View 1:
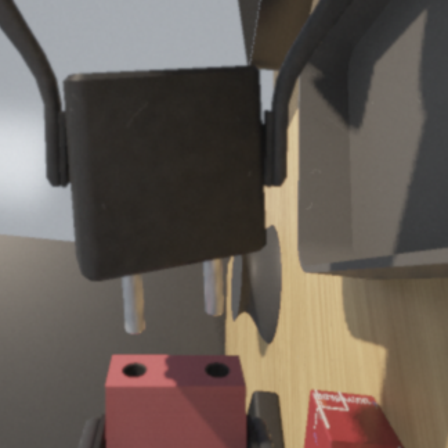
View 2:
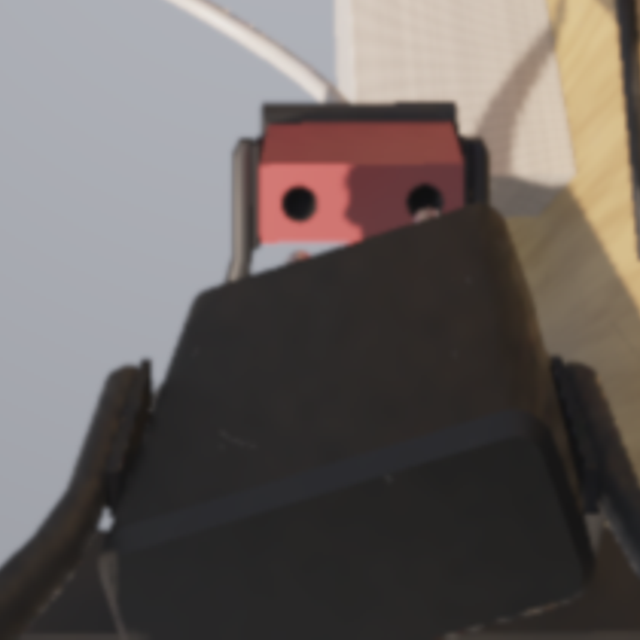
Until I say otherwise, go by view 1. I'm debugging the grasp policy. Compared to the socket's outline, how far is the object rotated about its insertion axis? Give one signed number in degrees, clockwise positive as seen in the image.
-18°
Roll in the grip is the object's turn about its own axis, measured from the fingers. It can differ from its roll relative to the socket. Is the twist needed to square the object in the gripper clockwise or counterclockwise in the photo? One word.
clockwise
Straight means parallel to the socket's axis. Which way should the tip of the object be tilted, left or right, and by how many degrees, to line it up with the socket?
Left, 3 degrees
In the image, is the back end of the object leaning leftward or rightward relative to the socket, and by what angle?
Leftward, 3°
